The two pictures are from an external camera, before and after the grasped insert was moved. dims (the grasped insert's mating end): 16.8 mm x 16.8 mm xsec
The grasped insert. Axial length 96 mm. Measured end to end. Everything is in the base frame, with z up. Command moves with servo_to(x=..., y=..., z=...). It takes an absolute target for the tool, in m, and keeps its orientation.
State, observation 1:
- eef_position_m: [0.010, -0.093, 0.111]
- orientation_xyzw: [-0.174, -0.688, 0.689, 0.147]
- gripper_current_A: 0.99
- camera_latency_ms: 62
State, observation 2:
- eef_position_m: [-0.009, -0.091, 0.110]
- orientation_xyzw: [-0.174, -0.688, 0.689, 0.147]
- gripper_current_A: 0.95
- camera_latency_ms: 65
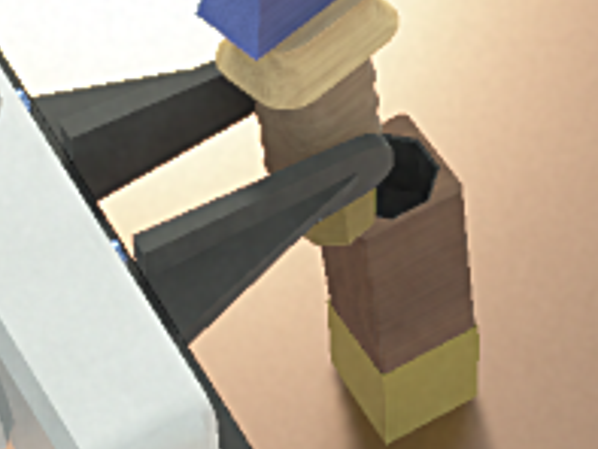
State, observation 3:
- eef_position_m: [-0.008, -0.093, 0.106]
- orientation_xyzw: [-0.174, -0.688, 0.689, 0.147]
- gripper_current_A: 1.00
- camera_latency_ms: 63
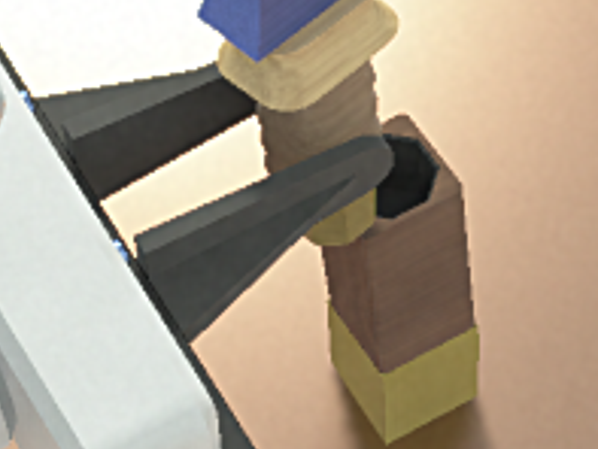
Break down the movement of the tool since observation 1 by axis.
[-0.018, 0.000, -0.005]
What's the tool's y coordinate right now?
-0.093
